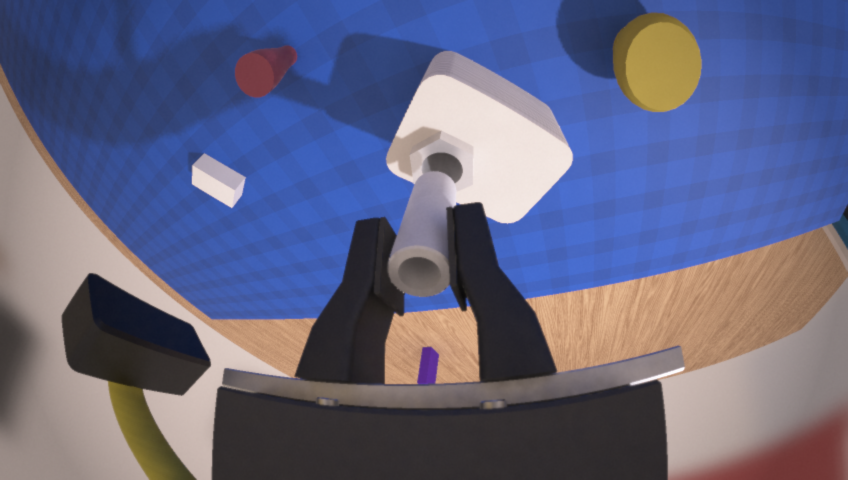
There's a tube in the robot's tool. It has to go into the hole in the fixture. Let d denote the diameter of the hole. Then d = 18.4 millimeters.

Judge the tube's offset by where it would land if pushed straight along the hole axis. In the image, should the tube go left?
No

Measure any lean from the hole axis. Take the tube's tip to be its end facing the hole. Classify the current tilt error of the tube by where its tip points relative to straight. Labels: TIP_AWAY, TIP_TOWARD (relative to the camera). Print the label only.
TIP_AWAY

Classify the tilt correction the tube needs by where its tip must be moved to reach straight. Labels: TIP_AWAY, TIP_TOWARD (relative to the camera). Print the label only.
TIP_TOWARD

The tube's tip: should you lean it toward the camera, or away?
toward
